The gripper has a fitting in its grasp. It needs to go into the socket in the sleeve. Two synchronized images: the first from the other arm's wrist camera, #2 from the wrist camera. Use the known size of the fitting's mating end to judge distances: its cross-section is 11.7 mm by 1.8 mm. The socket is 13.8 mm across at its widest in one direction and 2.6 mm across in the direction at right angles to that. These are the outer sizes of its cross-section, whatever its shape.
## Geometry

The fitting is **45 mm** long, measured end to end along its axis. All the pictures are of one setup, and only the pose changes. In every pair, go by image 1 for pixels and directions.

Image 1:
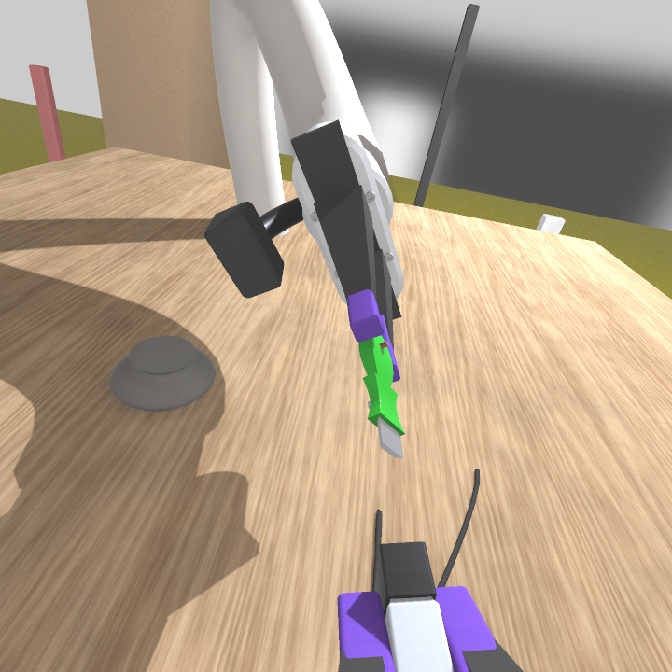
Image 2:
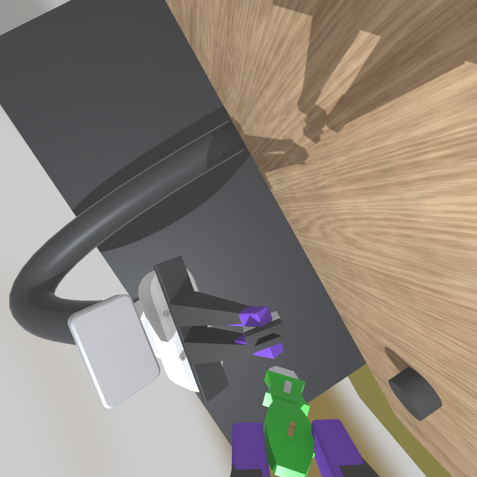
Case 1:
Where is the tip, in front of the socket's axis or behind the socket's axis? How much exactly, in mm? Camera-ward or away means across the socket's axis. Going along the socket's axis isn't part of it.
3 mm behind
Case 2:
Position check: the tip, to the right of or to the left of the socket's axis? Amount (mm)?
3 mm right
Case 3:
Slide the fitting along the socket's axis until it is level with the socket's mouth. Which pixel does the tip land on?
[412, 571]

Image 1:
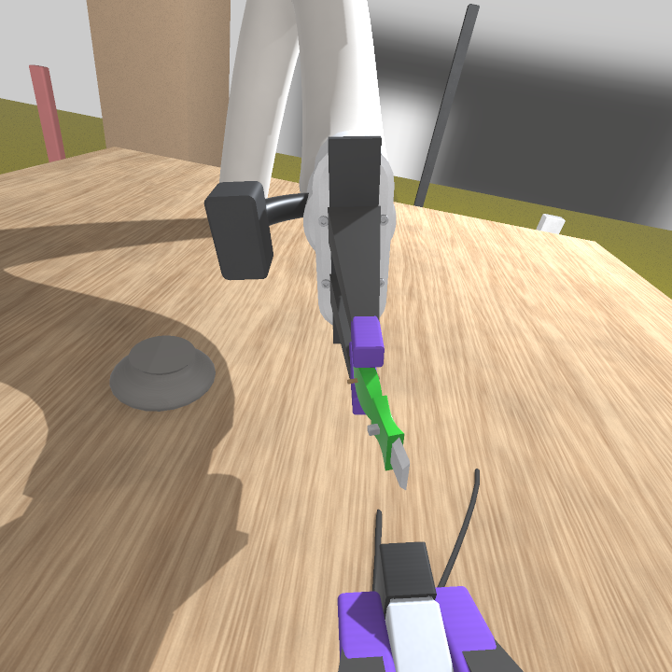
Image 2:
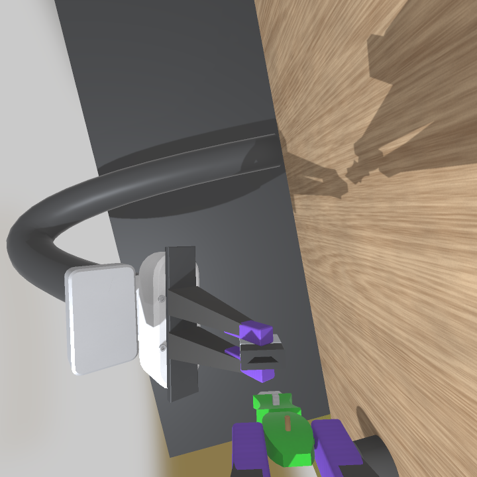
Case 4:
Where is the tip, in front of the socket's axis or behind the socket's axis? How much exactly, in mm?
1 mm behind
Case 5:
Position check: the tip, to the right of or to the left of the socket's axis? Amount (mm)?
5 mm right
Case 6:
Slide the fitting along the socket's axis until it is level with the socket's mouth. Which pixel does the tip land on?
[423, 566]

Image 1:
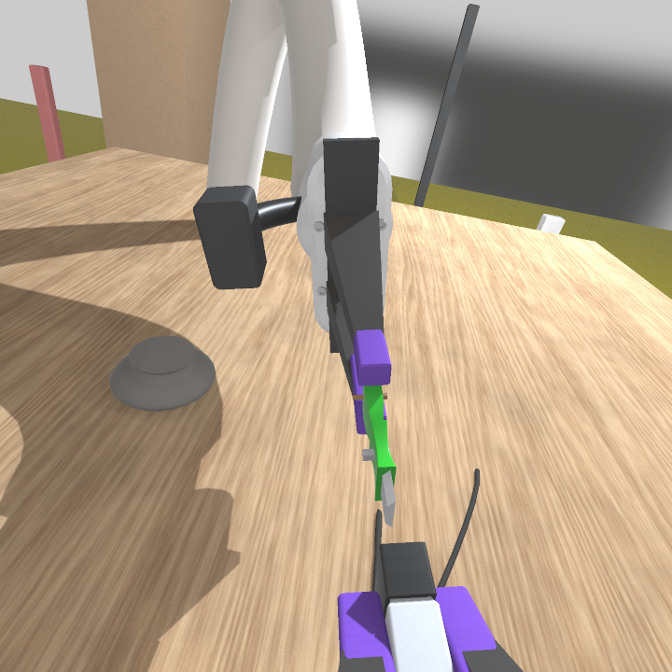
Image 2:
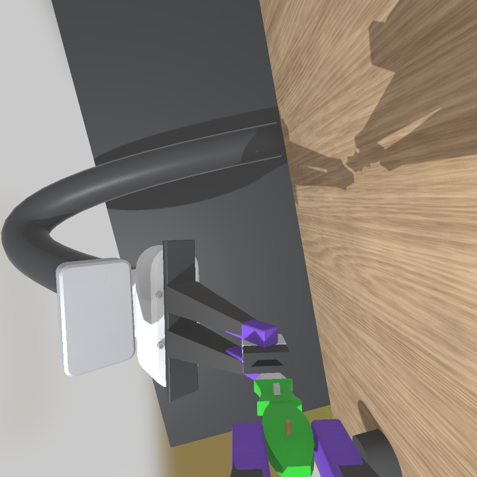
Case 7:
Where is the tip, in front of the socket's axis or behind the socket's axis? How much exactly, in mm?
0 mm
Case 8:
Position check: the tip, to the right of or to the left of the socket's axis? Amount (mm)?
0 mm
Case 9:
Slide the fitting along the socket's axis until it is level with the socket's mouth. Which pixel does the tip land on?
[398, 567]
